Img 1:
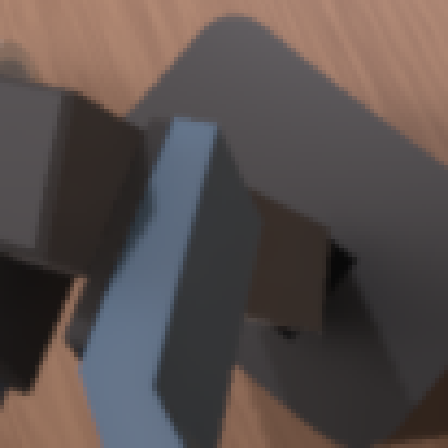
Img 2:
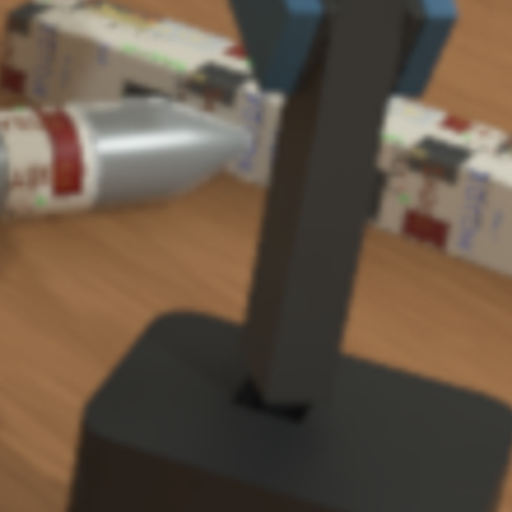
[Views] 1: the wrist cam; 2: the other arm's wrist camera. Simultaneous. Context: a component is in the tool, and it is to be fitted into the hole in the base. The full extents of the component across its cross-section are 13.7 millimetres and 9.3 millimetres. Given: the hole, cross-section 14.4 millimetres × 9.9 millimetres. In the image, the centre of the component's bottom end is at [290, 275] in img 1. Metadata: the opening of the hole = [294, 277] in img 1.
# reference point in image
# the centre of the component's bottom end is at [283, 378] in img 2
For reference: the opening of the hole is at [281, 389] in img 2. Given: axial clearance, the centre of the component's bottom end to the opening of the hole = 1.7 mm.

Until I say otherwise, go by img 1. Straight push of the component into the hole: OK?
No. Twist the component 33° clockwise, as seen from its back end. Then guide it straight in.
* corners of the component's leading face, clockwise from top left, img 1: [265, 225], [325, 233], [317, 326], [256, 316]
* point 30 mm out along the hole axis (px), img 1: [205, 245]
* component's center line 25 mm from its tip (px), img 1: [217, 249]
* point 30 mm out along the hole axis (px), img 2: [319, 188]
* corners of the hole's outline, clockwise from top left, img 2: [261, 355], [330, 375], [300, 424], [230, 403]
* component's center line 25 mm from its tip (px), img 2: [314, 211]
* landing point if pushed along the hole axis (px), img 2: [280, 389]
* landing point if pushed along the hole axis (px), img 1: [294, 276]
